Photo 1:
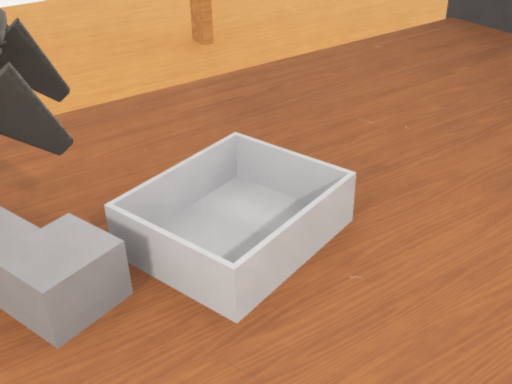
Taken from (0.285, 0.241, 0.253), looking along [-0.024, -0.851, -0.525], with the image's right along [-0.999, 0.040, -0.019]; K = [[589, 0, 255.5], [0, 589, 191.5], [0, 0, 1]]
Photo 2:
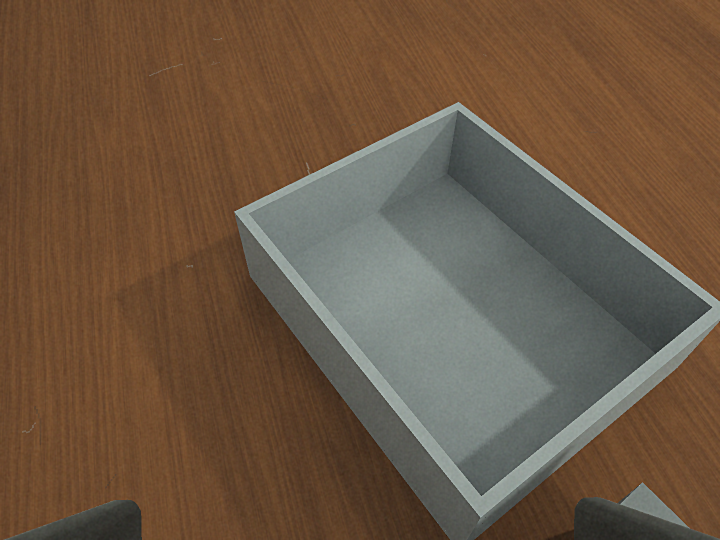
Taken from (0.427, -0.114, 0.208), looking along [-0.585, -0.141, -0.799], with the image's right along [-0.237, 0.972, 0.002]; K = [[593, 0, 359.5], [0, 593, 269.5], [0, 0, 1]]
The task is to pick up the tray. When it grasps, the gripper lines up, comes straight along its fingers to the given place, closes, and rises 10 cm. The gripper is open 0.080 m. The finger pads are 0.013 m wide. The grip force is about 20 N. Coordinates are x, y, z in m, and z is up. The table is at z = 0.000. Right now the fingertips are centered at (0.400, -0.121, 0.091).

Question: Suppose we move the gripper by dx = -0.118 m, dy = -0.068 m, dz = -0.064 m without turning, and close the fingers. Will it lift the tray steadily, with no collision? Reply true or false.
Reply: true

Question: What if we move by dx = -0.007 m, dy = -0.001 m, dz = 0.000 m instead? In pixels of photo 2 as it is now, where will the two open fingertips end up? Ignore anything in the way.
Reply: (151, 492) and (568, 490)
